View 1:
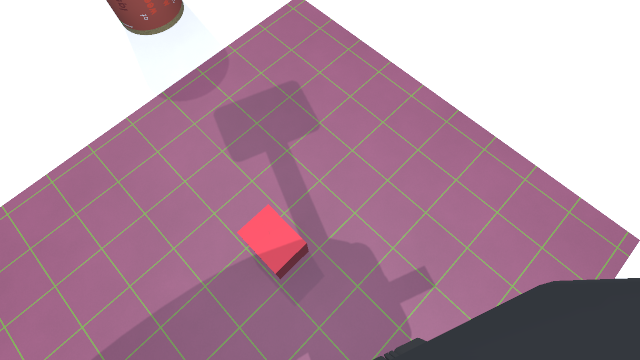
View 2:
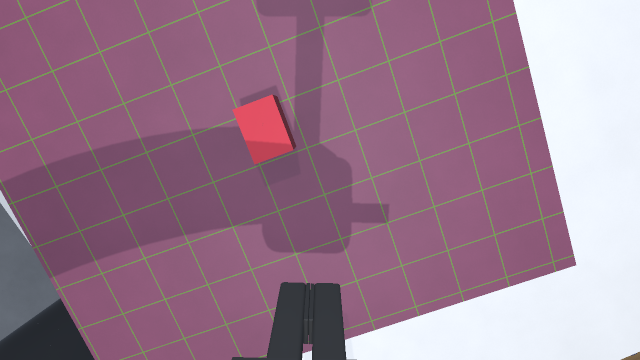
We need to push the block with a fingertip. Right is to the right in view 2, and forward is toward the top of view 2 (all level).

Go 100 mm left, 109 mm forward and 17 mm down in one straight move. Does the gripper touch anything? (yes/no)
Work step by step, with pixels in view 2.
Path of the gripper's tip: (310, 293) to (105, 71)
Height above the table: 55 mm to 38 mm
Nothing is in the way.
Answer: no
